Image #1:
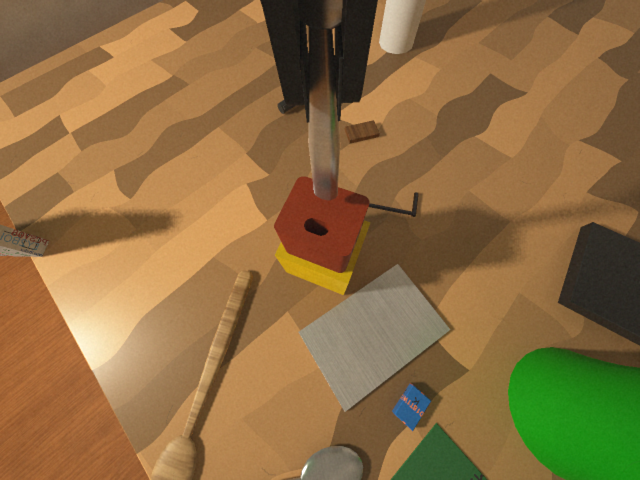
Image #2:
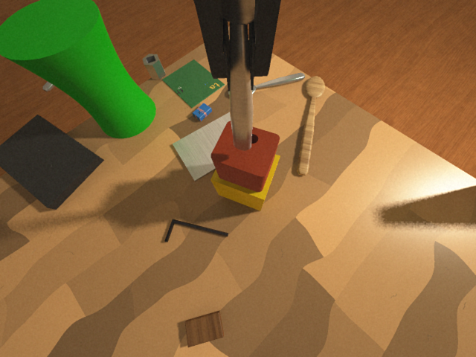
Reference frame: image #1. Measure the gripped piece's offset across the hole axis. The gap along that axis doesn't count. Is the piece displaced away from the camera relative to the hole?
Yes
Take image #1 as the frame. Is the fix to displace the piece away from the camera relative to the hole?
No
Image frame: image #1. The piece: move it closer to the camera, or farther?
Closer
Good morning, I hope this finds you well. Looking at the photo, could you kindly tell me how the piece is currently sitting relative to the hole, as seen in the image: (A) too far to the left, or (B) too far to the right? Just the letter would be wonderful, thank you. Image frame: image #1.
B
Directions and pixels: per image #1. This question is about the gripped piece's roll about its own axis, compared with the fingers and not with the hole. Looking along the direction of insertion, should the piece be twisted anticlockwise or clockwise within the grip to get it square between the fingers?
anticlockwise
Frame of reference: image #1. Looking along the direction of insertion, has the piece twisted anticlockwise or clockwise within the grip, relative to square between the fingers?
clockwise
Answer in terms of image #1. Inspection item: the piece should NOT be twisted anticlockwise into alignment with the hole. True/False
True
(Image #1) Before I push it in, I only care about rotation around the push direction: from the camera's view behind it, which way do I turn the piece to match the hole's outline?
Clockwise
